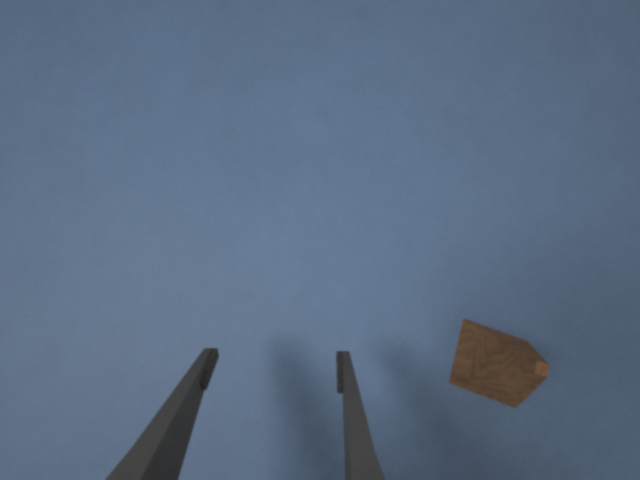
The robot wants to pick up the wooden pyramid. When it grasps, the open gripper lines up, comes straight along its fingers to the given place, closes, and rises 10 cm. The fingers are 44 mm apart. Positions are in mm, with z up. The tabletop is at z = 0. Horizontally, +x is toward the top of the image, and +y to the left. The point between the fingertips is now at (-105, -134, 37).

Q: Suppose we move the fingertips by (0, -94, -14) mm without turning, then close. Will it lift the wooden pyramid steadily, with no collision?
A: Yes
